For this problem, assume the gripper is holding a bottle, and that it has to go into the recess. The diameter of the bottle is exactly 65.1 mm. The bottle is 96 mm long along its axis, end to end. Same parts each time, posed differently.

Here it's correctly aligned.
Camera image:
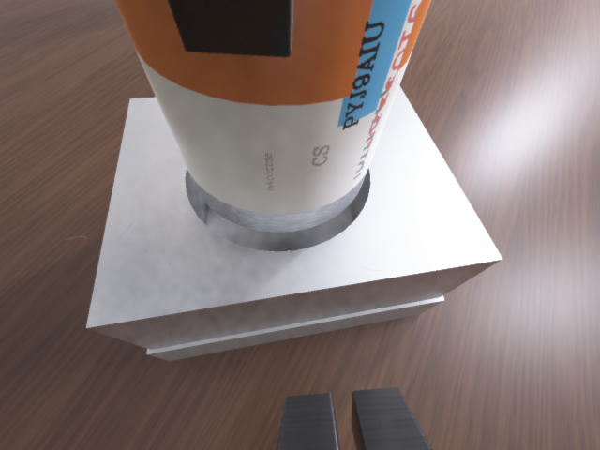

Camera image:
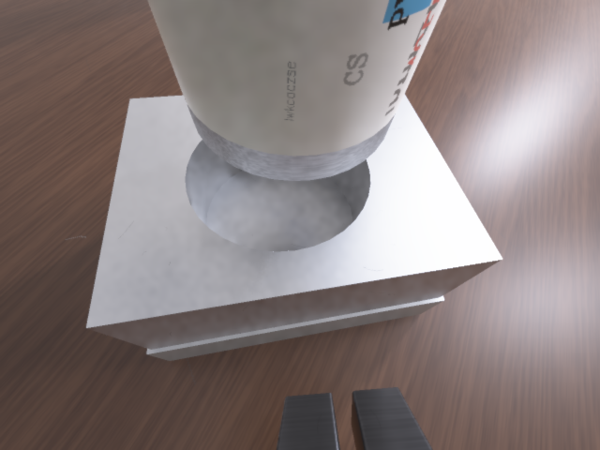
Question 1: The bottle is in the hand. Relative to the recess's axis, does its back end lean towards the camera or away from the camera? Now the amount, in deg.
5° towards
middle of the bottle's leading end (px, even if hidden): [292, 104]
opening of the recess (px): [279, 168]
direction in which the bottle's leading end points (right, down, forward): [-0.05, 0.44, 0.90]
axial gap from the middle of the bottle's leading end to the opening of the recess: 25 mm

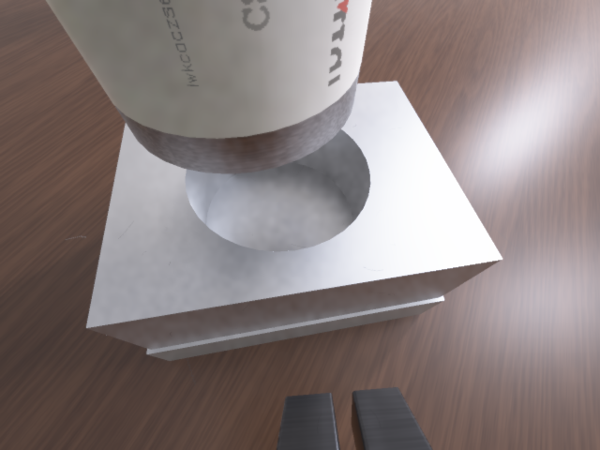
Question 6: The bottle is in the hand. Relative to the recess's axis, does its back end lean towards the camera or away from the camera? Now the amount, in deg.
1° away
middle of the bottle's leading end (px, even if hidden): [244, 96]
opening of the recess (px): [279, 168]
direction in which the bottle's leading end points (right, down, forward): [0.01, 0.52, 0.85]
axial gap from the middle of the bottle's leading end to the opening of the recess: 32 mm

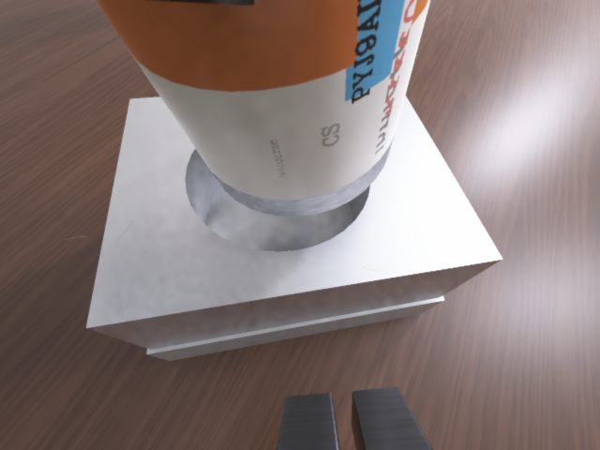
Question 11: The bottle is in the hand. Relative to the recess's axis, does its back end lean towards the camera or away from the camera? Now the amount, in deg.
6° towards
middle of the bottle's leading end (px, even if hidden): [298, 139]
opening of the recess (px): [279, 168]
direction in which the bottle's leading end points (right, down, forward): [0.11, 0.42, 0.90]
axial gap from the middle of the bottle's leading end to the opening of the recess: 13 mm

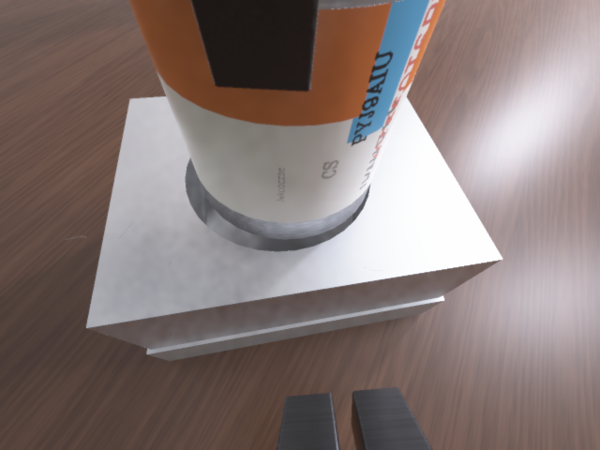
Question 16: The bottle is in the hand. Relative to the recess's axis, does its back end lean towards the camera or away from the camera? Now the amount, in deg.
0°
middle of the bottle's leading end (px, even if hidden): [286, 169]
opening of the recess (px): [279, 168]
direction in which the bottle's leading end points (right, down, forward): [-0.05, 0.51, 0.86]
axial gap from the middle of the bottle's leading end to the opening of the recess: 0 mm

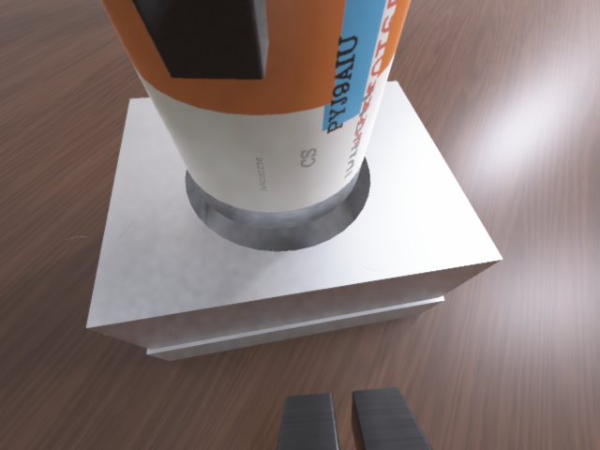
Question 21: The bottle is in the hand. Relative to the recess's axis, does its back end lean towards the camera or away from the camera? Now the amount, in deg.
2° towards
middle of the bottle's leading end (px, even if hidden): [276, 159]
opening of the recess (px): [279, 168]
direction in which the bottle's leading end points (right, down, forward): [-0.01, 0.49, 0.87]
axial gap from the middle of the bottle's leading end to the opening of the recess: 2 mm

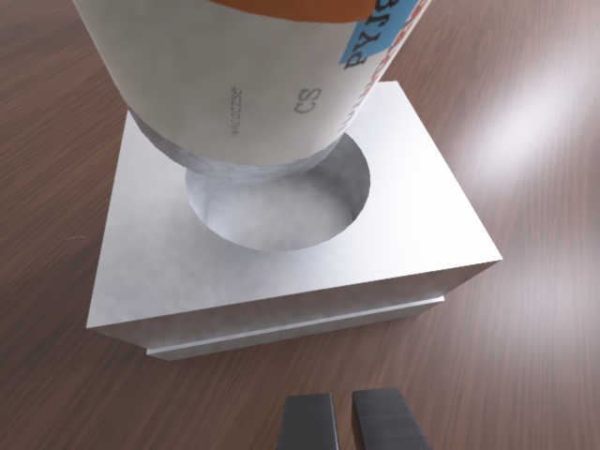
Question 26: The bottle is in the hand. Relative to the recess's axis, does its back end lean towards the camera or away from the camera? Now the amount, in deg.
15° towards
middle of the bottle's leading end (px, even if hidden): [245, 88]
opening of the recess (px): [279, 168]
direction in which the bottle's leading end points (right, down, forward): [-0.23, 0.28, 0.93]
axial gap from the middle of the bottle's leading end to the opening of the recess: 32 mm

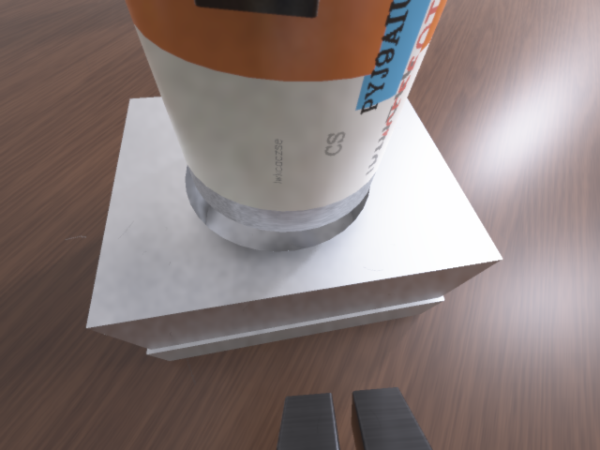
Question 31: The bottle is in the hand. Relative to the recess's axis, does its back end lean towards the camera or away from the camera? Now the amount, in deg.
2° away
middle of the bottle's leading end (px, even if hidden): [284, 159]
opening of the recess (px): [279, 168]
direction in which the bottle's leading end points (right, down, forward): [-0.06, 0.54, 0.84]
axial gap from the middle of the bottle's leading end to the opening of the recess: 9 mm
